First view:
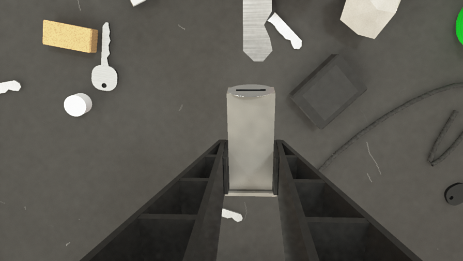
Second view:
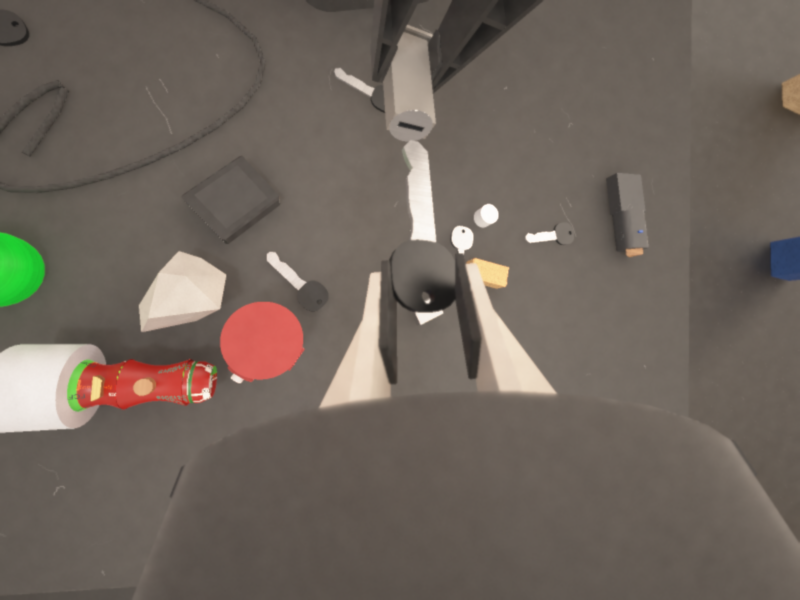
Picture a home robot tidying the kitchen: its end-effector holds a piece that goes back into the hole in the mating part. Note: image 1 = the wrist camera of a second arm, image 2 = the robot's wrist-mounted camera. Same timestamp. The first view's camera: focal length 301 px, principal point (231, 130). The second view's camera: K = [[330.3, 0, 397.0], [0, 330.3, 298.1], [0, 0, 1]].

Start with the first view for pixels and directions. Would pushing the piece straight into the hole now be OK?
Not yet. Shift the piece 2.3 mm to the left and 4.5 mm further from the camera. Then guide it straight in.
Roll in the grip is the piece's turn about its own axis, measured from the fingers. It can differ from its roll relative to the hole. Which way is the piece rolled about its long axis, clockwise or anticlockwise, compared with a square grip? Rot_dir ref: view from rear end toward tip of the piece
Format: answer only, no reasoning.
clockwise
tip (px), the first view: (258, 60)
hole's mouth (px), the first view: (250, 90)
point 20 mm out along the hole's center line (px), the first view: (251, 24)
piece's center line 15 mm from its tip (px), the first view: (259, 5)
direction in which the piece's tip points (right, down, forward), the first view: [0.02, 0.92, 0.39]
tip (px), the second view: (413, 142)
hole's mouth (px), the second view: (411, 126)
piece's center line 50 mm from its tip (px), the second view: (425, 293)
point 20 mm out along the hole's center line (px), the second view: (415, 179)
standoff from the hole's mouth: 10.1 mm
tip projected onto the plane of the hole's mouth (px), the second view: (410, 115)
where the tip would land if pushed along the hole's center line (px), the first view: (258, 94)
